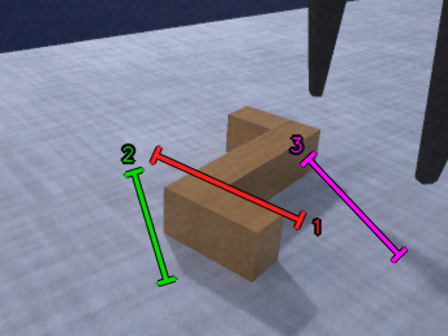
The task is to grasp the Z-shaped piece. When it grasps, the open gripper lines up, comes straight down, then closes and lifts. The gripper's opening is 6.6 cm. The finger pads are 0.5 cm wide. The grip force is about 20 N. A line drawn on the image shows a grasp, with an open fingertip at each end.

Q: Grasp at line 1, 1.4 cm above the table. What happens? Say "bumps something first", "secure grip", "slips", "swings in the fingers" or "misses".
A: secure grip
